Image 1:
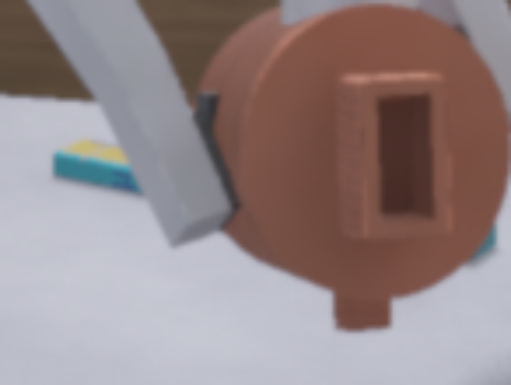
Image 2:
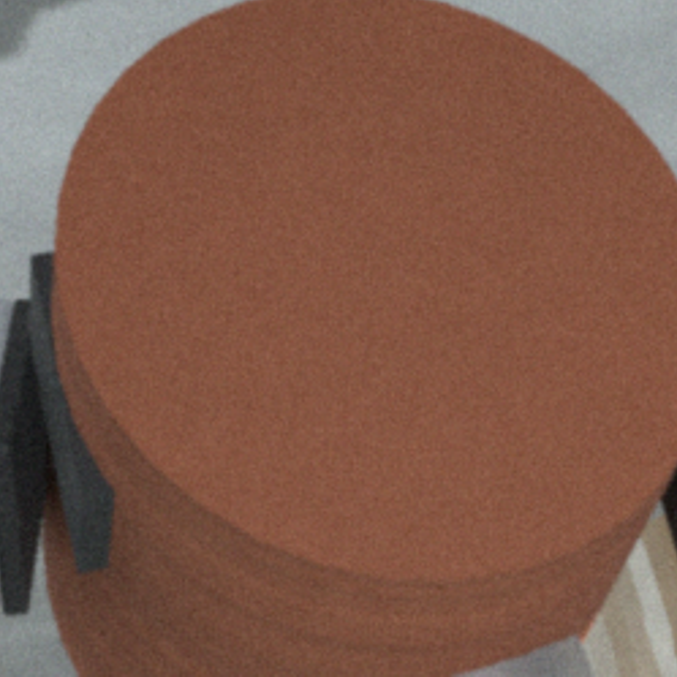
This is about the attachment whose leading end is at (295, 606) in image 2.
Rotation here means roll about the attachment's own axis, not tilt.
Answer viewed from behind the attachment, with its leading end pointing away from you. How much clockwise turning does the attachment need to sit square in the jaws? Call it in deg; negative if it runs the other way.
14
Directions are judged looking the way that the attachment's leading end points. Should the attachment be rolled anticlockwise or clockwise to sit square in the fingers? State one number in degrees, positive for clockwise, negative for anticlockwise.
14
